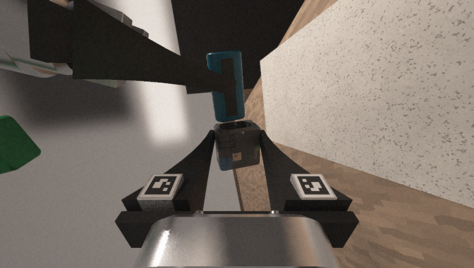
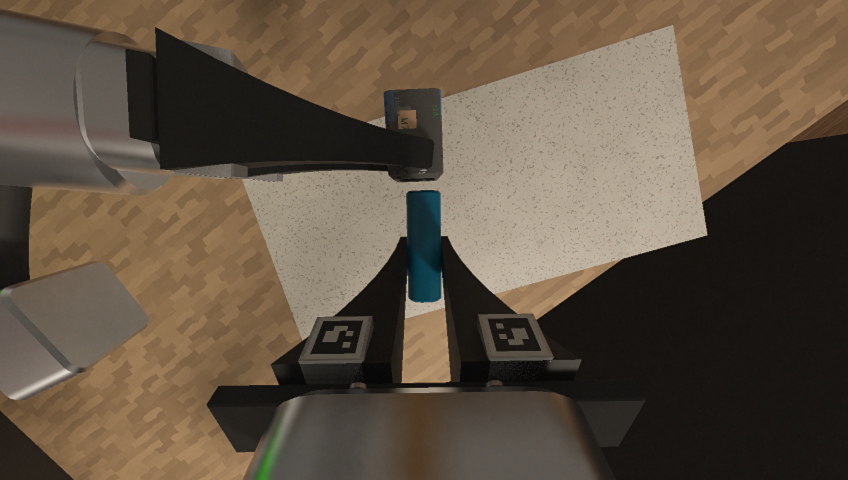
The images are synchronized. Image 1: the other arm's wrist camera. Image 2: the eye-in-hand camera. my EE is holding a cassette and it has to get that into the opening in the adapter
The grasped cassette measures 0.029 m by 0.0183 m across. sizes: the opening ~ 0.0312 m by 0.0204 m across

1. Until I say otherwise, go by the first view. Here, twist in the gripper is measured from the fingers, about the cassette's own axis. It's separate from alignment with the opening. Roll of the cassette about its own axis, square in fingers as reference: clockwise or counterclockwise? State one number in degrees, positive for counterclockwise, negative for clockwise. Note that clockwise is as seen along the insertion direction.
0
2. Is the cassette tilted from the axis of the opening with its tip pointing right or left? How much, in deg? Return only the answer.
Right, 3°
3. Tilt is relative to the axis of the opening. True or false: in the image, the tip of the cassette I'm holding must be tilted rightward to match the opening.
False
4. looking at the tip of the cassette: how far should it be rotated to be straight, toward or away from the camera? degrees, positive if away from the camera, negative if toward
-2°
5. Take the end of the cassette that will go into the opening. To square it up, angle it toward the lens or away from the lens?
Toward the lens
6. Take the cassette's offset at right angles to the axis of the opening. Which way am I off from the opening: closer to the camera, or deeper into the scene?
Deeper into the scene.
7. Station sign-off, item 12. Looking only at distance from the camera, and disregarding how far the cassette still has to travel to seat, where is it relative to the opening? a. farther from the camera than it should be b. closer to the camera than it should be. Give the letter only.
a
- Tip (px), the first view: x=230, y=118
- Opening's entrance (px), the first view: x=235, y=125
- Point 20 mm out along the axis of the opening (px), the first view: x=234, y=105
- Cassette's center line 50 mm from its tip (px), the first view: x=224, y=63
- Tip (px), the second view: x=423, y=191
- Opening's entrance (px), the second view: x=416, y=180
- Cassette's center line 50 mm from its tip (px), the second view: x=424, y=281
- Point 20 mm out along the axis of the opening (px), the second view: x=418, y=215
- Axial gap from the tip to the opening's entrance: 7 mm
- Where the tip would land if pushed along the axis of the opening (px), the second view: x=422, y=179
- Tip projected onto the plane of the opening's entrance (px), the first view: x=230, y=124
